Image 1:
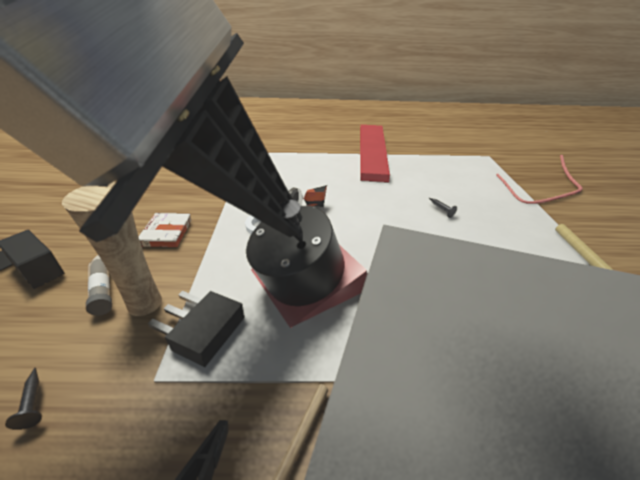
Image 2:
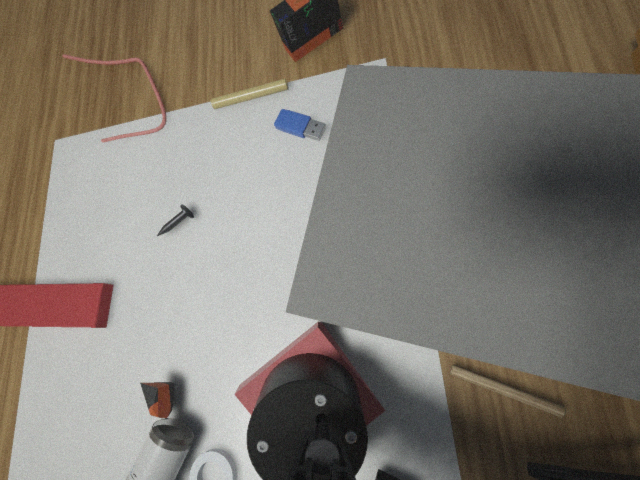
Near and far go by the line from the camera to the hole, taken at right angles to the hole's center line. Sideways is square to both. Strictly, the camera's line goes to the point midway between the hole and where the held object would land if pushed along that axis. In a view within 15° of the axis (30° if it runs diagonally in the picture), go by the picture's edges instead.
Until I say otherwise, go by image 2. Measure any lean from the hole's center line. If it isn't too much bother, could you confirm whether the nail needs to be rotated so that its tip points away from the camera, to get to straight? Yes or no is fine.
No
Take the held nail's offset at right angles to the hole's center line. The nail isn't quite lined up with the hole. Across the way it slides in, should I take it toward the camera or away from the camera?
away
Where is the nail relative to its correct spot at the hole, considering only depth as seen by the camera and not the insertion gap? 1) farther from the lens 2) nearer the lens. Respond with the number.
2
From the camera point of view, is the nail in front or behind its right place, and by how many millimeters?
In front, 0.7 mm
